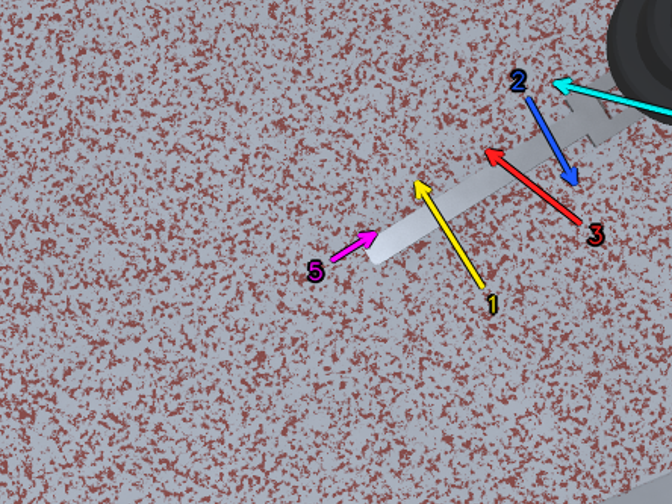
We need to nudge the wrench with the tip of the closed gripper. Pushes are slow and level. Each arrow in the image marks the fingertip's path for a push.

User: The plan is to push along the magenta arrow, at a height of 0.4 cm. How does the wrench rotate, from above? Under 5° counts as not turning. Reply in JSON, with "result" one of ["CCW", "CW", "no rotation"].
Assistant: {"result": "no rotation"}
